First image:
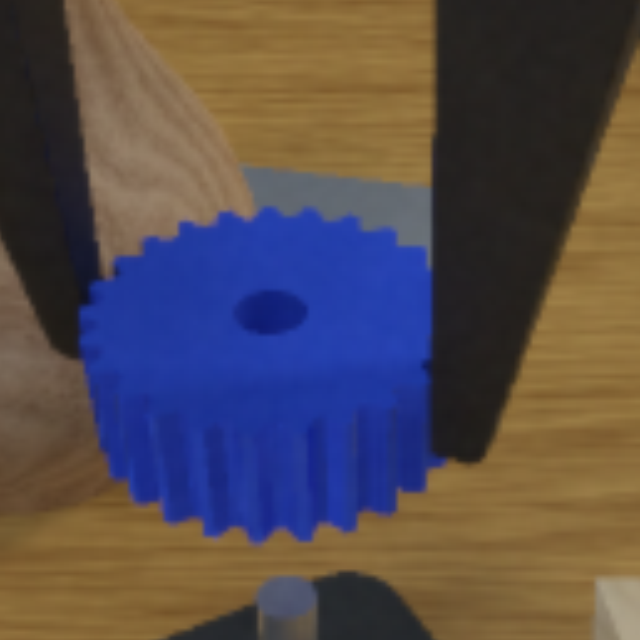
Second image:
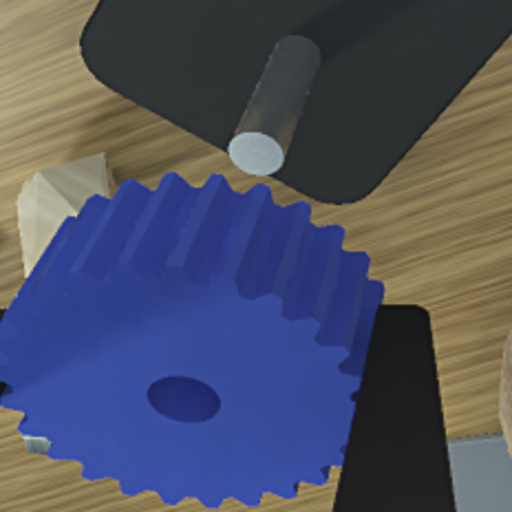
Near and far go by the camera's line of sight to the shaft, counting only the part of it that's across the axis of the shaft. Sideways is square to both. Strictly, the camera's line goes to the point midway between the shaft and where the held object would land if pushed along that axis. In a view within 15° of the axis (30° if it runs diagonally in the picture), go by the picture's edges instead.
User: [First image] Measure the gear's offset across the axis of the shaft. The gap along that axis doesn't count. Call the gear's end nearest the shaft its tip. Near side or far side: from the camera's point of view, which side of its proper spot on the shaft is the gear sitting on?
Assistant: Far side
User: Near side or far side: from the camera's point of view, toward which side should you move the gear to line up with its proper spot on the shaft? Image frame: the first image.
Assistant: Near side
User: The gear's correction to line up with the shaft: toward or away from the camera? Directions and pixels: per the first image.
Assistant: Toward
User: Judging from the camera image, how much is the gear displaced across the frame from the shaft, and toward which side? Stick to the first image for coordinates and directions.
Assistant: 0.6 mm toward the right
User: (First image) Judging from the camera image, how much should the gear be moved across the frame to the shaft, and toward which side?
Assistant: 0.6 mm toward the left
